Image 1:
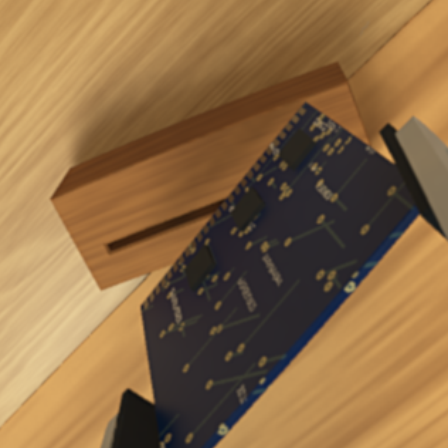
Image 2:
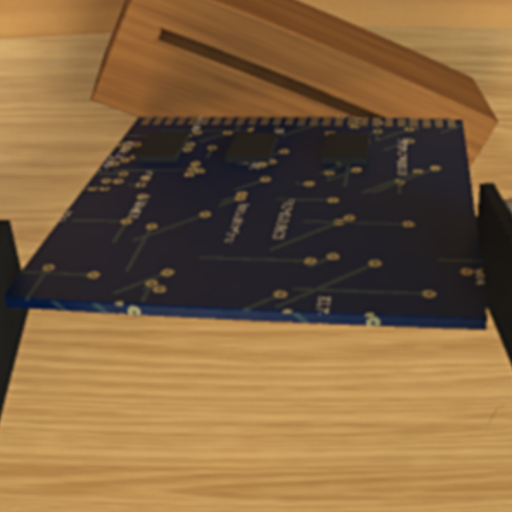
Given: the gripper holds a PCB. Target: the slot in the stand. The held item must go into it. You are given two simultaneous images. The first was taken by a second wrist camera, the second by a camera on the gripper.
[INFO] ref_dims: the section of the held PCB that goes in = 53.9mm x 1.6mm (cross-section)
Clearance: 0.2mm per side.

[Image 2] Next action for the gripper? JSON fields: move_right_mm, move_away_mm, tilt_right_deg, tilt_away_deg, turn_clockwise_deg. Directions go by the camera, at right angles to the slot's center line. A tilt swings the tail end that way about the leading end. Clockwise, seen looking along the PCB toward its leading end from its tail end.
{"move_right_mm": 2.7, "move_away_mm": -0.9, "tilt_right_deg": 10, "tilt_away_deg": 8, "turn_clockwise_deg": 28}
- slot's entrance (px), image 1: [221, 205]
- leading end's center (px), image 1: [222, 208]
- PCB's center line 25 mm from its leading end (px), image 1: [246, 255]
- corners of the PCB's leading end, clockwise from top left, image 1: [303, 104], [308, 108], [148, 307], [141, 303]
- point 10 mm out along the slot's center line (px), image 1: [219, 225]
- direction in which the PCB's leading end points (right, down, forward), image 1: [-0.18, -0.42, 0.89]
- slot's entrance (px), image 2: [308, 93]
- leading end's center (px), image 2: [297, 120]
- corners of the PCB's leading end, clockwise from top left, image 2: [142, 116], [458, 118], [457, 127], [143, 125]
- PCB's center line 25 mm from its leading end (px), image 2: [276, 185]
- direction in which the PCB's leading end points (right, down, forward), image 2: [0.22, -0.48, 0.85]
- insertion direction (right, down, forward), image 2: [0.02, -0.57, 0.82]
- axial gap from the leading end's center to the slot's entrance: 0.0075 m
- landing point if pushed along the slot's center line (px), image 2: [294, 101]
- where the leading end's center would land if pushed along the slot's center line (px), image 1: [224, 194]
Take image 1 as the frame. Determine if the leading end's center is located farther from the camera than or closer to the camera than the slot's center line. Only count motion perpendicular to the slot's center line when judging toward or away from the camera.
closer
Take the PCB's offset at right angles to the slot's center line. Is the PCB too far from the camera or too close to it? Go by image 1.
Too close to the camera, by 2.8 mm.
